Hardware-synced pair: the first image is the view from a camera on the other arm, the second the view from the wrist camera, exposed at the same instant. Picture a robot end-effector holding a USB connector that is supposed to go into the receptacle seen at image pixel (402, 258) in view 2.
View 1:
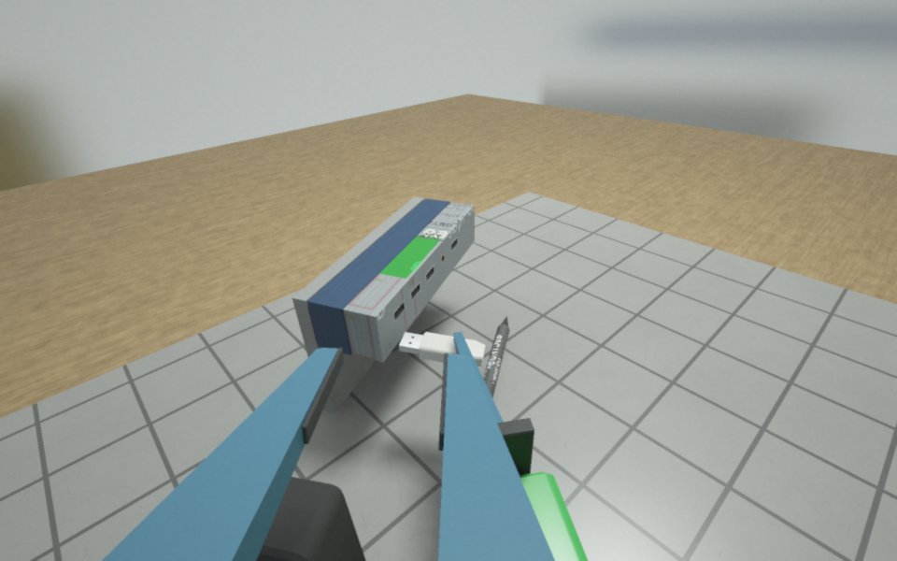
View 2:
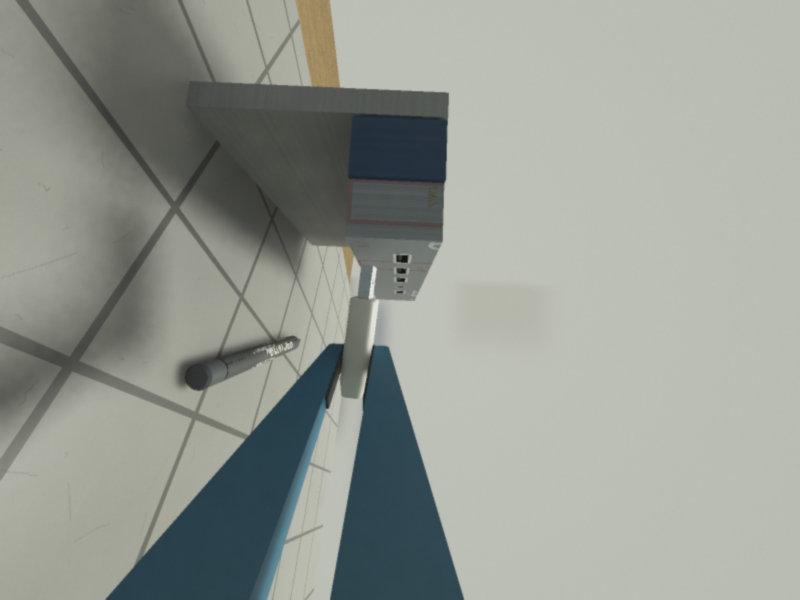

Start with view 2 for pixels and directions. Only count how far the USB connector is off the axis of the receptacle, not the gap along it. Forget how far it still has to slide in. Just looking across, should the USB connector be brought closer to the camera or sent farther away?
farther away

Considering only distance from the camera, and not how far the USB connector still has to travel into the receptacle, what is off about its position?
It is too close to the camera

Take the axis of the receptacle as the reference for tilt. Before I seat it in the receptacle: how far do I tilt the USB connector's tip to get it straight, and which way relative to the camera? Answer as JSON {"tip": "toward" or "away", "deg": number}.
{"tip": "away", "deg": 10}

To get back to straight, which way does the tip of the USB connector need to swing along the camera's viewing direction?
Away from the camera

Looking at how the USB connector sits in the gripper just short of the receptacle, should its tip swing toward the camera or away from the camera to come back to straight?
Its tip should swing 10° away from the camera.

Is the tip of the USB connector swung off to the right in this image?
Yes.

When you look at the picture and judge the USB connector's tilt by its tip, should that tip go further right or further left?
The tip should go further left.

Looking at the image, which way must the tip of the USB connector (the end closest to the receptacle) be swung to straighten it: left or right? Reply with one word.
left

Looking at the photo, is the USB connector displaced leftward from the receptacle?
Yes
